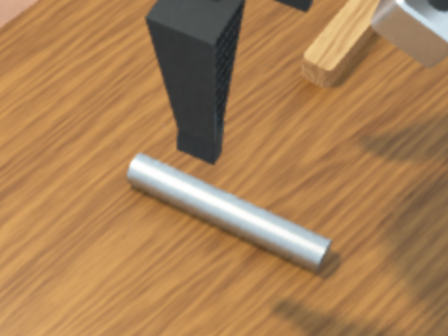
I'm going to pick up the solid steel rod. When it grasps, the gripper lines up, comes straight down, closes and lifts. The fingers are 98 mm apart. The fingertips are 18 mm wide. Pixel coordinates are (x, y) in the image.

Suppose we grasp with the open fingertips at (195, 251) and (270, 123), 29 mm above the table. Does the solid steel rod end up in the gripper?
No
